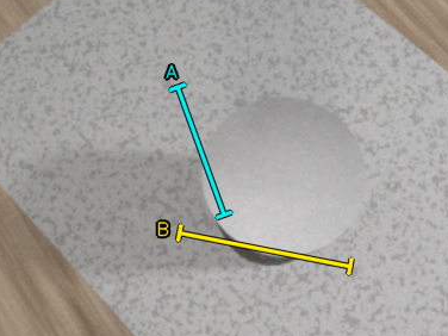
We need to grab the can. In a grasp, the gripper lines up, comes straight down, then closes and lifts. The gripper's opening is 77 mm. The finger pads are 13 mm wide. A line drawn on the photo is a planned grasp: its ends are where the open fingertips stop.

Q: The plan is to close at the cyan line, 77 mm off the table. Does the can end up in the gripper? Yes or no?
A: No
